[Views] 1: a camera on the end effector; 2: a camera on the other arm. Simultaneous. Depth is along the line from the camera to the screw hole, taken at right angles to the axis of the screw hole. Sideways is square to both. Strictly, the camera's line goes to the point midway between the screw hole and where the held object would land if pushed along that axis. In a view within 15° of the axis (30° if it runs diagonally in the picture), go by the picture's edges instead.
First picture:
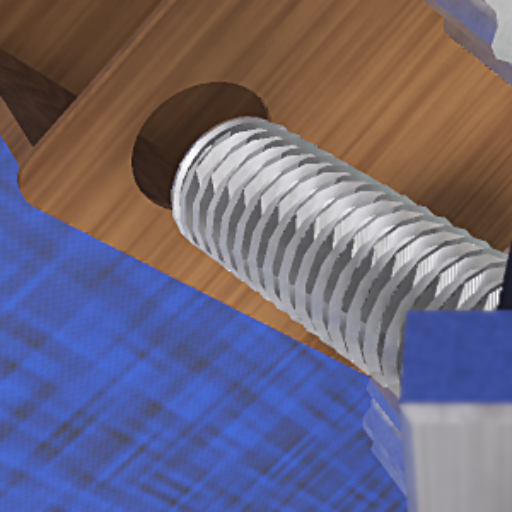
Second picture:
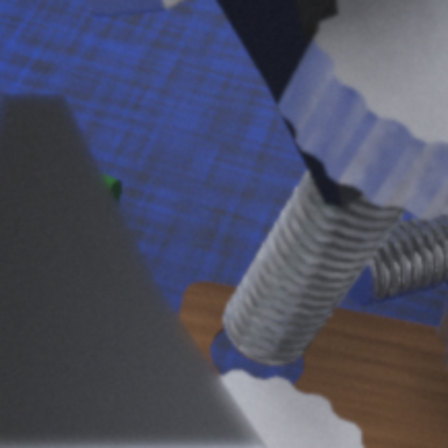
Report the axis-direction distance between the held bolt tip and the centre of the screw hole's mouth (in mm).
9 mm

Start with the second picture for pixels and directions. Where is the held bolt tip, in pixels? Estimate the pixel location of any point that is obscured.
[264, 330]

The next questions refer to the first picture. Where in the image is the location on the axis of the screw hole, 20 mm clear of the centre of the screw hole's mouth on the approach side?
[268, 225]

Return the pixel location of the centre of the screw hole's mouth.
[204, 148]

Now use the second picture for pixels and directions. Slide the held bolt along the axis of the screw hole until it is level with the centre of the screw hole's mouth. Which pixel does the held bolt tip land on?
[257, 355]

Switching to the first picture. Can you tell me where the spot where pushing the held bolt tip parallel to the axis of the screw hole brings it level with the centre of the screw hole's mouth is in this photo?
[205, 148]

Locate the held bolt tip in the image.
[232, 182]

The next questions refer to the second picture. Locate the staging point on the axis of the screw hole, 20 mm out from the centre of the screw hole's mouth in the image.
[272, 298]

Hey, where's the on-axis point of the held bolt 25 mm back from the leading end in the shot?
[309, 261]

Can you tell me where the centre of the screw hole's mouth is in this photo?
[257, 355]

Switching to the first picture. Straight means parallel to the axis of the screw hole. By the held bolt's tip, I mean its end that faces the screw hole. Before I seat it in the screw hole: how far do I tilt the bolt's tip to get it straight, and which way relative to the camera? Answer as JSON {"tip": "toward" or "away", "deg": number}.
{"tip": "toward", "deg": 1.9}

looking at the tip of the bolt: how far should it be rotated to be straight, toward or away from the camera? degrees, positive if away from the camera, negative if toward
-1.9°

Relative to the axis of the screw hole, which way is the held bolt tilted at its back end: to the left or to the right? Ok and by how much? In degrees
right, 11.4°

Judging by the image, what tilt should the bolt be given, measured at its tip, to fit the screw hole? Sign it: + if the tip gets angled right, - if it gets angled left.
11.4°

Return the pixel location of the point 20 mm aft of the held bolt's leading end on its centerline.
[323, 241]

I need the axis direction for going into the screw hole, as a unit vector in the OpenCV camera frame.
[-0.57, -0.52, 0.64]

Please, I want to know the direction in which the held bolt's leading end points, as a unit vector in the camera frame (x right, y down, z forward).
[-0.70, -0.37, 0.61]

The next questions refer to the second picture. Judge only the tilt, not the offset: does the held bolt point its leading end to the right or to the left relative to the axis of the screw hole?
left
